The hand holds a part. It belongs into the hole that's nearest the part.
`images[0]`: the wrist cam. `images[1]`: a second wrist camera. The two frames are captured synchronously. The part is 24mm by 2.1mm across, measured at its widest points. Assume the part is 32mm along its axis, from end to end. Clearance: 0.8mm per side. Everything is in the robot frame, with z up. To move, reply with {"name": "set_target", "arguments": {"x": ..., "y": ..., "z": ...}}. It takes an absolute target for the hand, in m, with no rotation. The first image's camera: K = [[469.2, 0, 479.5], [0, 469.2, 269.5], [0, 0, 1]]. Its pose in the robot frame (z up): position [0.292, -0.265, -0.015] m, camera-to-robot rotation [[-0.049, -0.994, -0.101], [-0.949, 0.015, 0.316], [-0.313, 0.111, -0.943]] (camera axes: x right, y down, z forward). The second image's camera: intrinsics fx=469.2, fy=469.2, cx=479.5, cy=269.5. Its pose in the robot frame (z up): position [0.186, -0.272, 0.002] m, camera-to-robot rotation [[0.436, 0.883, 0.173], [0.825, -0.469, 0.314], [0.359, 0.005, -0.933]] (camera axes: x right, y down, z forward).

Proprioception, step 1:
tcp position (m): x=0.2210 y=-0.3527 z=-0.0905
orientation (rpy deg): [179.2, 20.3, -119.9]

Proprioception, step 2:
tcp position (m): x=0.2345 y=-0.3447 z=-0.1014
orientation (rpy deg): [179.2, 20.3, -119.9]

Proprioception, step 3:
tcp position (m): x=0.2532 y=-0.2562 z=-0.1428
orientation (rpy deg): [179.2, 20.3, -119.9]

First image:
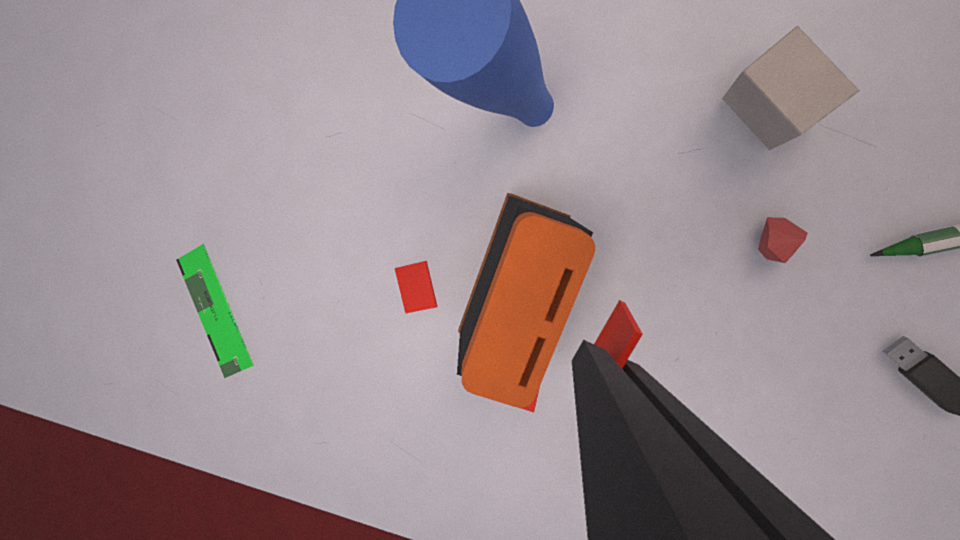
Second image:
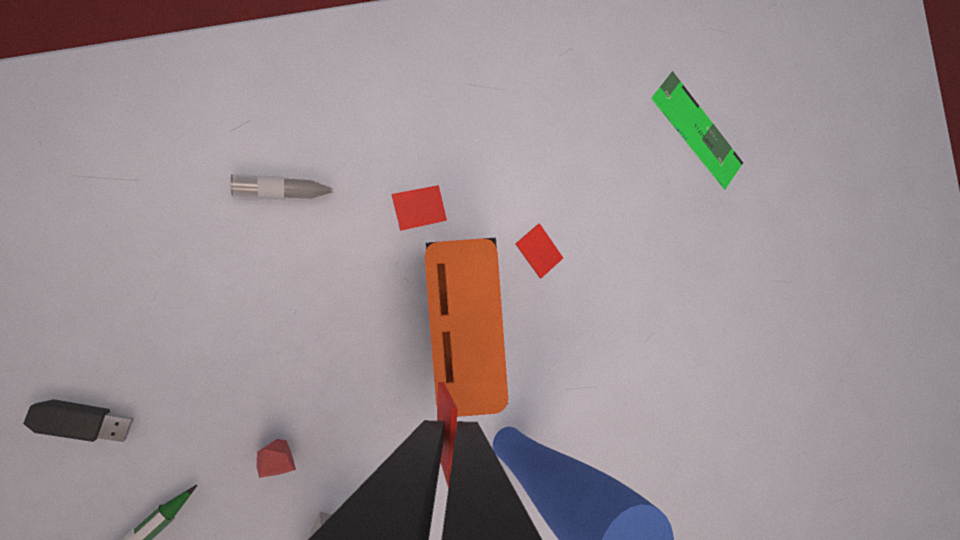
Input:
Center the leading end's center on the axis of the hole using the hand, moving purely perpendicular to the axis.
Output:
{"name": "set_target", "arguments": {"x": 0.2468, "y": -0.2534, "z": -0.1428}}
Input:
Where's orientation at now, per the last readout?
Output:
[179.2, 20.3, -119.9]
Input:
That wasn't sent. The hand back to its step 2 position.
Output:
{"name": "set_target", "arguments": {"x": 0.2345, "y": -0.3447, "z": -0.1014}}
